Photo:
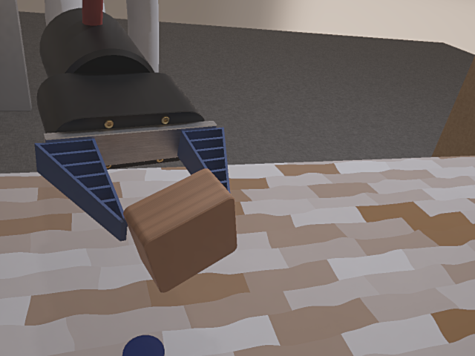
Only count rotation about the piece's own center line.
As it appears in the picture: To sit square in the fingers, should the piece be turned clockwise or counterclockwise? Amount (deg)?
17.7° clockwise
